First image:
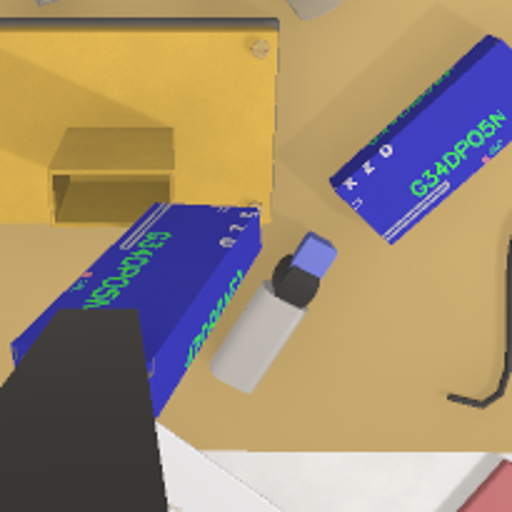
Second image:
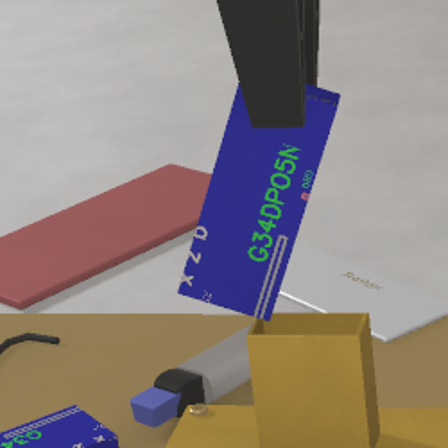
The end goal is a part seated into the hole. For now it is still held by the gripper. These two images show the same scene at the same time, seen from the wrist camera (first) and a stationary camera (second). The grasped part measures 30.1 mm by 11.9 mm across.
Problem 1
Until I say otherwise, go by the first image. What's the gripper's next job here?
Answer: Tilt the part's tail end 22° right and 3° closer to the camera, pivoting on its tip. Twist it 6° clockwise, as seen from its tail end. Shift the part 27 mm left and 4 mm closer to the camera. Then guide it straight in.
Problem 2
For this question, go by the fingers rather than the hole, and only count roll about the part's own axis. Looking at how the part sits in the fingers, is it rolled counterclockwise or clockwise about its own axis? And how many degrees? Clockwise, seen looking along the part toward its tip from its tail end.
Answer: 6° counterclockwise
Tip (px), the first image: (208, 224)
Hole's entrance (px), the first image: (111, 198)
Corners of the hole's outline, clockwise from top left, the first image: (52, 174), (169, 174), (169, 222), (54, 222)
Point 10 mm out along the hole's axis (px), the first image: (108, 212)
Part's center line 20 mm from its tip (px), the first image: (182, 256)
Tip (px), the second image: (225, 300)
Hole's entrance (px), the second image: (307, 323)
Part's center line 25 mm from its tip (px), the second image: (246, 230)
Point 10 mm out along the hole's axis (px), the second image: (304, 294)
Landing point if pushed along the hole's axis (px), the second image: (227, 316)
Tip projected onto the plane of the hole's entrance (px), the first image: (207, 216)
